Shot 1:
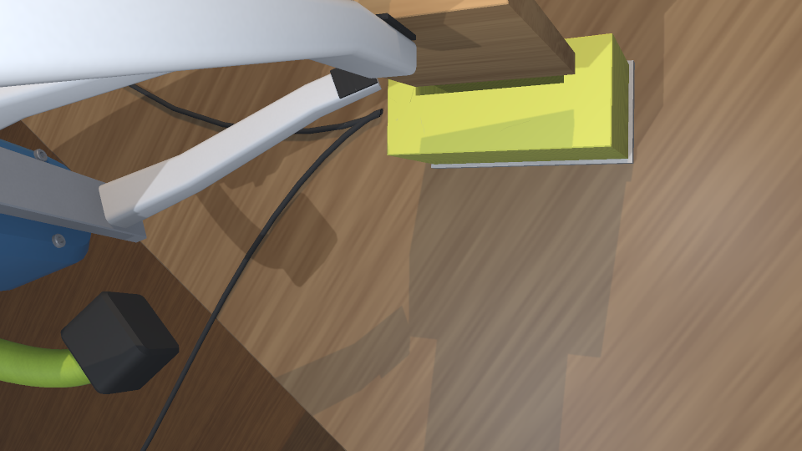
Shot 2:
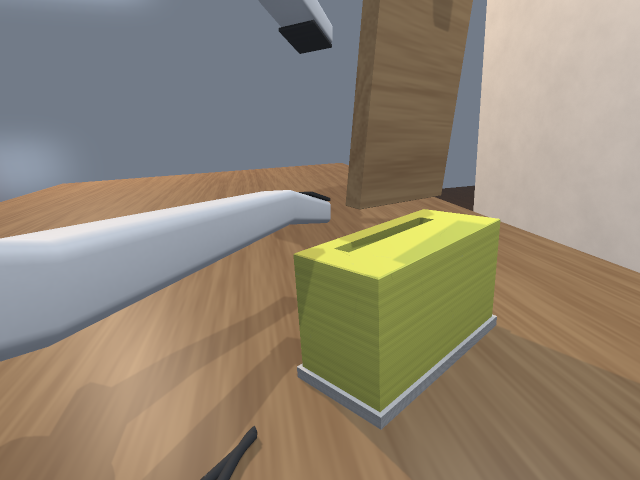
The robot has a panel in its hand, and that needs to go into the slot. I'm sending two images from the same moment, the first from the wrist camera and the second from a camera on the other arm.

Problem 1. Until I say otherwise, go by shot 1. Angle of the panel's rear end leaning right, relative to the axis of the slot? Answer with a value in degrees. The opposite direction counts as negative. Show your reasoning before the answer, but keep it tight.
Leading end at [491, 71]
50 mm back along its center line: [441, 44]
If it were straight, that would be at [426, 27]
The difference has a component of 14.1 px right
At about 3.74 px/mm, that's 14.1 / 3.74 = 3.8 mm
Its rear end leans asin(3.8 / 50) = 4° that way, so its leading end points left
=> 4
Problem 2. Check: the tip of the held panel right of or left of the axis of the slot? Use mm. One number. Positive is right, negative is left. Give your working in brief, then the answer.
Leading end at [491, 71], slot at [485, 79]
Gap along the axis ≈ 11.3 mm
Pushed straight in, it lands at [501, 78]
Its miss has a component of 16.4 px right
Scale that way ≈ 2.83 px/mm
Offset = 16.4 / 2.83 = 5.8 mm
=> 5.8
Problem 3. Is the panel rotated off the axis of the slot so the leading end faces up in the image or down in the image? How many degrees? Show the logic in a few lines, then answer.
Leading end at [491, 71]
50 mm back along its center line: [441, 44]
If it were straight, that would be at [426, 27]
The difference has a component of 18.9 px down in the image
At about 4.03 px/mm, that's 18.9 / 4.03 = 4.7 mm
Its rear end leans asin(4.7 / 50) = 5° that way, so its leading end points up in the image
=> 5° up
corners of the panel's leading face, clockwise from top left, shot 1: [414, 68], [575, 53], [575, 74], [415, 86]
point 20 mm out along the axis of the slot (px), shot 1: [464, 66]
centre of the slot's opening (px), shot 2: [389, 232]
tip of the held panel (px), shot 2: [398, 200]
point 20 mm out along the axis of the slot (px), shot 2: [388, 179]
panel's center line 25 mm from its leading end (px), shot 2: [407, 131]
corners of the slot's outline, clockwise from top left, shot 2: [333, 248], [419, 217], [434, 219], [348, 252]
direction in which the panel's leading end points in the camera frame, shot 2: [-0.06, 0.95, 0.32]
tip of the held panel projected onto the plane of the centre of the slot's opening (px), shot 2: [398, 229]
